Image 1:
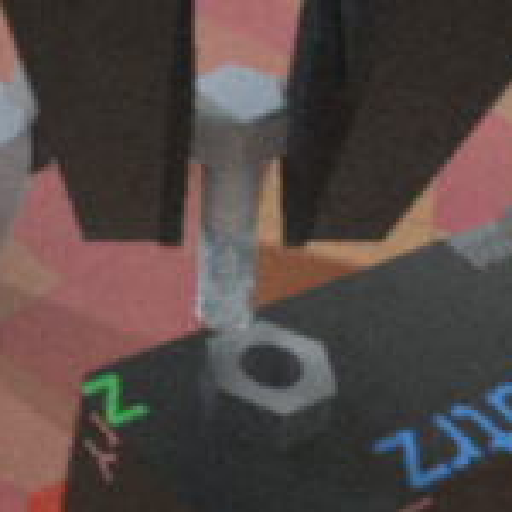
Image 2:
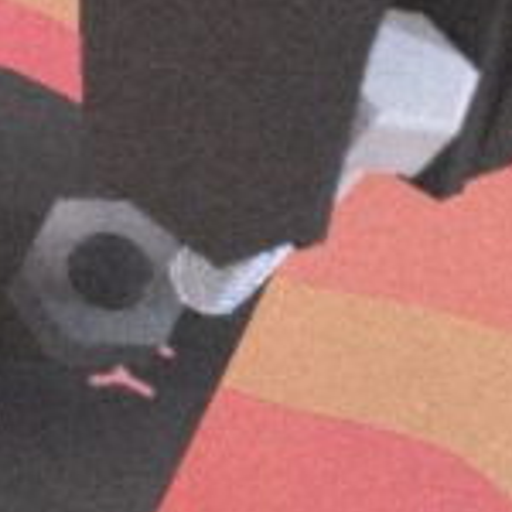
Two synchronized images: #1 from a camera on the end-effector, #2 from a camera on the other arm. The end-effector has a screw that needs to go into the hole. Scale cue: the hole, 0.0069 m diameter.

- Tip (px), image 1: (224, 312)
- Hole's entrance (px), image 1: (271, 365)
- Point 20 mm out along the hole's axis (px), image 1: (312, 209)
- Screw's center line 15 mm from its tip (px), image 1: (230, 199)
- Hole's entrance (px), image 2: (109, 270)
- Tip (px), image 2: (205, 282)
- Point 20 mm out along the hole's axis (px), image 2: (194, 150)
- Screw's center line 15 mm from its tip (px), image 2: (300, 175)
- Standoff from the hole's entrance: 2.6 mm
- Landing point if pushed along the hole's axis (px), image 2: (194, 295)
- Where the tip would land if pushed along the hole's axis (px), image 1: (220, 331)

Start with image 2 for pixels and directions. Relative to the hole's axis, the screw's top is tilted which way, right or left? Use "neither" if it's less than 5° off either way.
Right

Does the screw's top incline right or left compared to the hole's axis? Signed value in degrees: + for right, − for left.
6

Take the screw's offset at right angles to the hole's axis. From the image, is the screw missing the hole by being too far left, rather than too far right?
No

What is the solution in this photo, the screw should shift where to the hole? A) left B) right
A

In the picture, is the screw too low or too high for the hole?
It's too low in the picture.

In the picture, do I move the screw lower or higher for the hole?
Move it higher in the picture.

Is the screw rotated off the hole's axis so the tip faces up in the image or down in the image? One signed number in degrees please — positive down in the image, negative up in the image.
6

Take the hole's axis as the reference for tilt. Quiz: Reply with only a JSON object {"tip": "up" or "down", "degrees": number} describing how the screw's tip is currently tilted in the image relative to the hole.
{"tip": "down", "degrees": 6}

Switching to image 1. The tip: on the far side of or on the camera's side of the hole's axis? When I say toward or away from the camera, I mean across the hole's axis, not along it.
Far side

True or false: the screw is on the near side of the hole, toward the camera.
False
